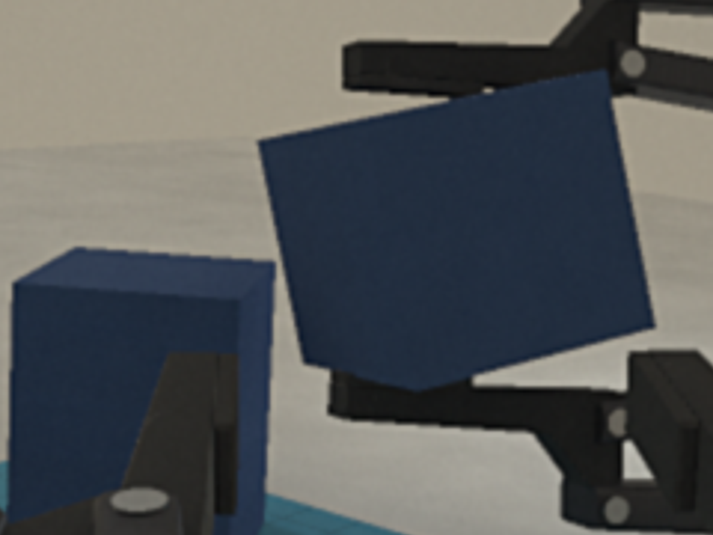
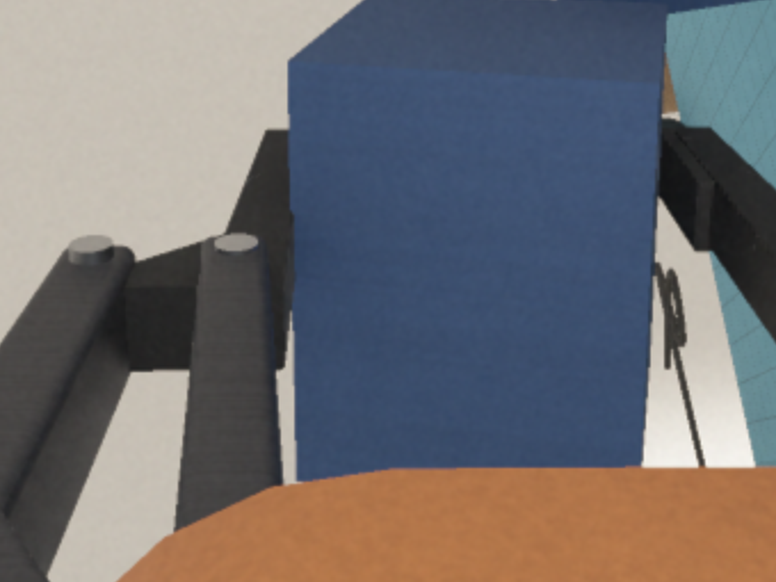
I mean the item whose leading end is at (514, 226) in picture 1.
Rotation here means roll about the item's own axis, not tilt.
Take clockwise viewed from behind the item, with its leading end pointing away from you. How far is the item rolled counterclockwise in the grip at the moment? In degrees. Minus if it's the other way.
-14.7
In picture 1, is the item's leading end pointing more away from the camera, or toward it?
Toward
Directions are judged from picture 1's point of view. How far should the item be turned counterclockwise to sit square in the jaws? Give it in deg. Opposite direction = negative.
-14.7
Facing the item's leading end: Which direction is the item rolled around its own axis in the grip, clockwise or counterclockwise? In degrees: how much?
14.7° counterclockwise
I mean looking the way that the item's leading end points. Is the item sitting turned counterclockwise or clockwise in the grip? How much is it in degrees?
14.7° clockwise
